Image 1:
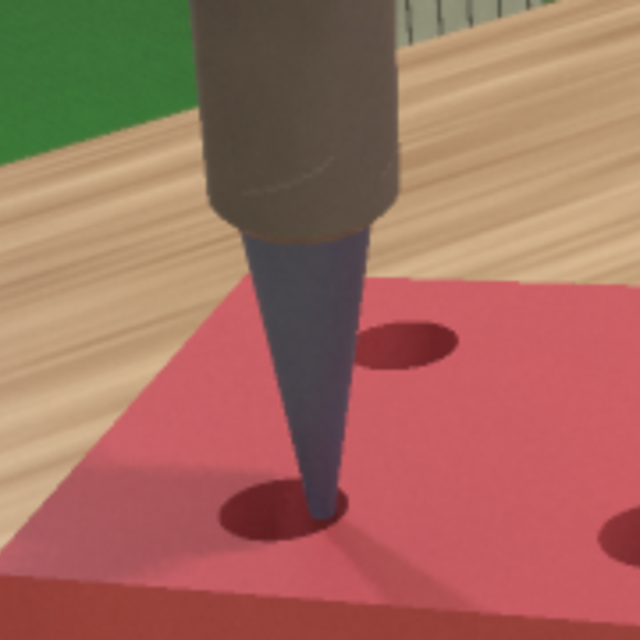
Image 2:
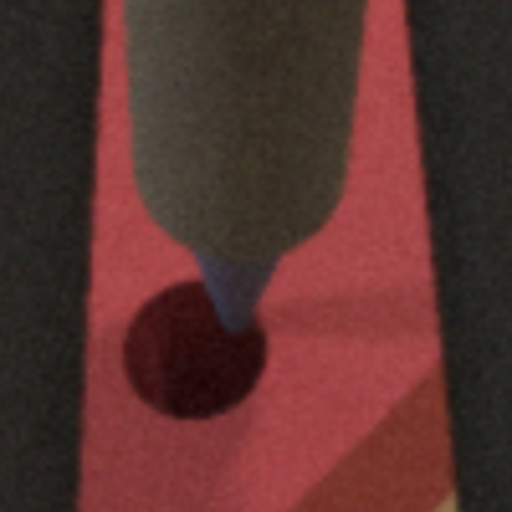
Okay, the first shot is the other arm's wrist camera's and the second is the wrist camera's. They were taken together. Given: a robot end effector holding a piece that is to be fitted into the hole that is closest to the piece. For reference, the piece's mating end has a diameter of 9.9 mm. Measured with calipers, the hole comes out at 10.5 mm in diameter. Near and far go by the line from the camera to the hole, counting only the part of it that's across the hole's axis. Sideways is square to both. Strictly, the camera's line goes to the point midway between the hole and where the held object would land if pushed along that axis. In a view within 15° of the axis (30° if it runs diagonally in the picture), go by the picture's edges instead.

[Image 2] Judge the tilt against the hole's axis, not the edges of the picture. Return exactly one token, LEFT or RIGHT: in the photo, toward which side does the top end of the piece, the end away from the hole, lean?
RIGHT
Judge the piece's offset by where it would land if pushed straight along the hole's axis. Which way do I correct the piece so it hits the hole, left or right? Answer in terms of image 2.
left
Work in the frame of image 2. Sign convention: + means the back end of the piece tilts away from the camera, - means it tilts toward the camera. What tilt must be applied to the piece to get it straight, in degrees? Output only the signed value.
+4
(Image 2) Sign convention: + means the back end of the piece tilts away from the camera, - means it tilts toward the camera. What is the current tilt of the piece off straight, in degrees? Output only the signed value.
-4
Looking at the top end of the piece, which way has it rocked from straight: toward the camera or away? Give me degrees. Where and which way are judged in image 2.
Toward the camera, 4°
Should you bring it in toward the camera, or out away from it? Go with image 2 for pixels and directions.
In toward the camera
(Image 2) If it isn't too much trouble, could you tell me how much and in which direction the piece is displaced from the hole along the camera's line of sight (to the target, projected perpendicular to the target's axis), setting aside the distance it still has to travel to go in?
0.8 mm away from the camera
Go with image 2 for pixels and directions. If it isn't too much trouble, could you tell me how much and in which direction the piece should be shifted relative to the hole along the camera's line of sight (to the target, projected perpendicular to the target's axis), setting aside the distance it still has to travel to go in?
0.8 mm toward the camera
